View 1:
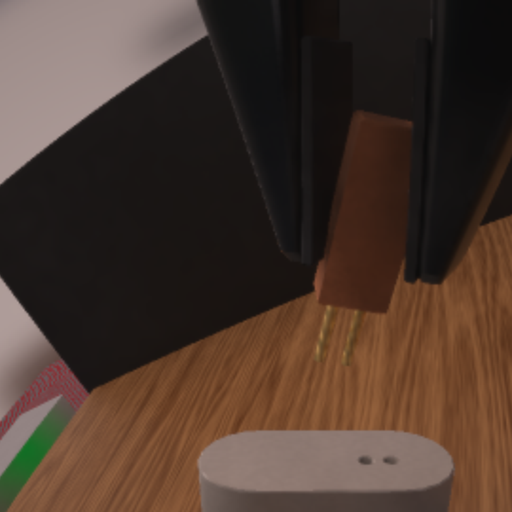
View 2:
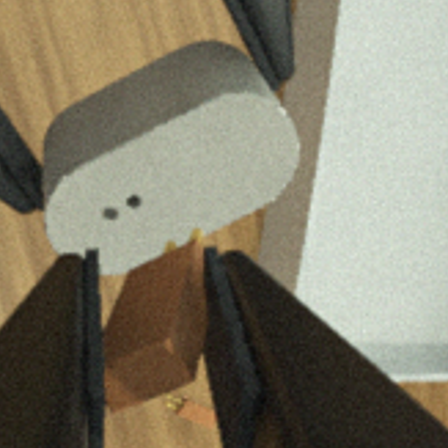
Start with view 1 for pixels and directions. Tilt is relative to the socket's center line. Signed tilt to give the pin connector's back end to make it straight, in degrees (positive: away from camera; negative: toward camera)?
+11.8°

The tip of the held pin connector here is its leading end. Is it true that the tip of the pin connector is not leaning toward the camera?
Yes

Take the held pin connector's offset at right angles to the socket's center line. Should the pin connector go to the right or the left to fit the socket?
It should go to the right.

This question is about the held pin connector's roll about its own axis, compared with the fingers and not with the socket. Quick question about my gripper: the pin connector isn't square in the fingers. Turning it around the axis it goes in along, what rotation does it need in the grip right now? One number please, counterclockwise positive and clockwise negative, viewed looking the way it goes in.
-30.8°

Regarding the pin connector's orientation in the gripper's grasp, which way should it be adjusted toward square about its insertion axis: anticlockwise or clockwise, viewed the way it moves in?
Clockwise

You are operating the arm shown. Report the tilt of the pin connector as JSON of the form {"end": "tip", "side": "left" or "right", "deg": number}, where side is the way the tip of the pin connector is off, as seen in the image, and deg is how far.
{"end": "tip", "side": "left", "deg": 12.2}
